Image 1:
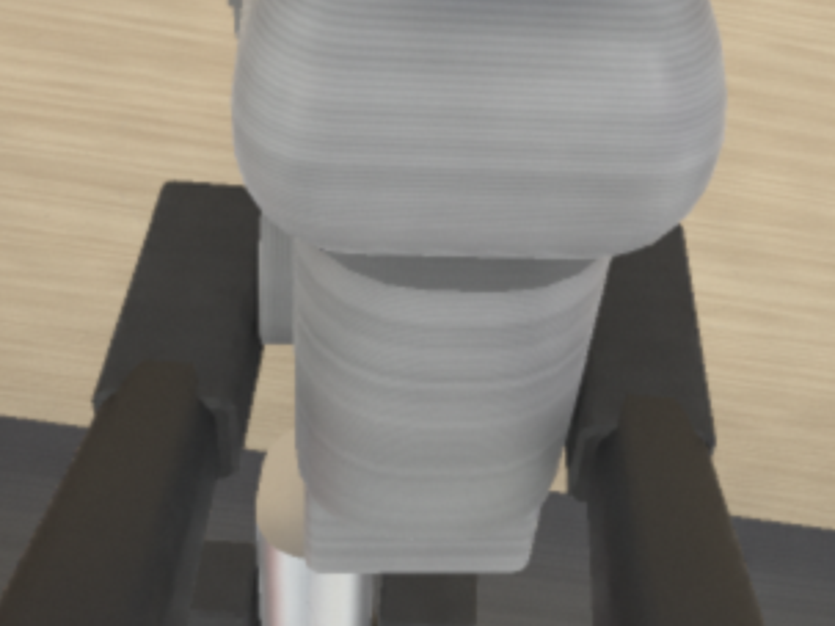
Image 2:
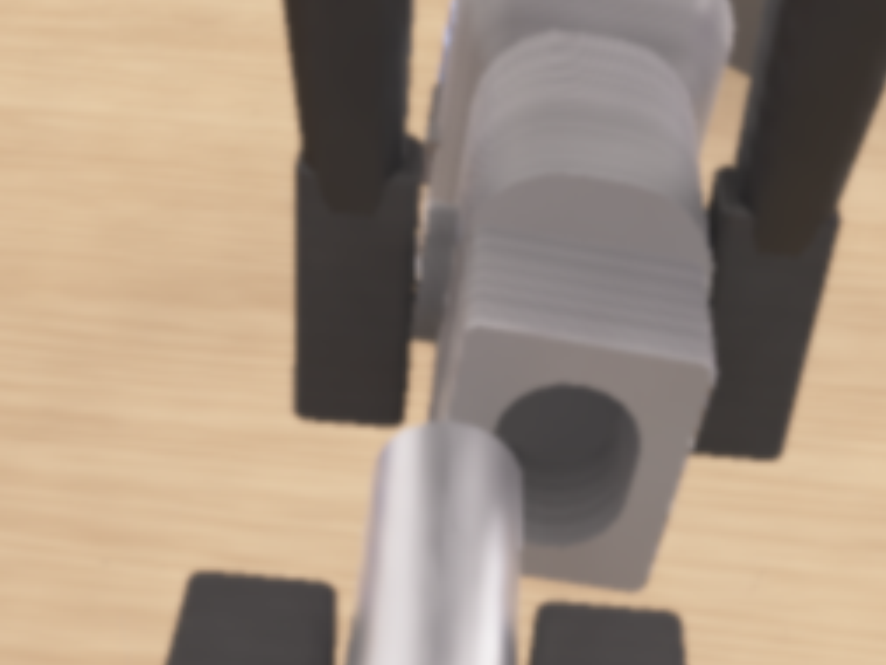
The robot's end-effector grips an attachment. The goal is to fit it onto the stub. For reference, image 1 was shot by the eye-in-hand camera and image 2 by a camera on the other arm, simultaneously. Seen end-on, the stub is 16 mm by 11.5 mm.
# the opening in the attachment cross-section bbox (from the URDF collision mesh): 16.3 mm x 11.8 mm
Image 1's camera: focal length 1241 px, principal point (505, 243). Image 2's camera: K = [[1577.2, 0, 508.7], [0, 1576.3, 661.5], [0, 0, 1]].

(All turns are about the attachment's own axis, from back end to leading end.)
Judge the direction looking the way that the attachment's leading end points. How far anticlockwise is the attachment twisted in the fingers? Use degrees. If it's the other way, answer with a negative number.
5
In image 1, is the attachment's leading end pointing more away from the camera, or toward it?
Away
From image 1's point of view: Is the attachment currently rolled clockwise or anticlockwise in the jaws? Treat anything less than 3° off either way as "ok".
Anticlockwise
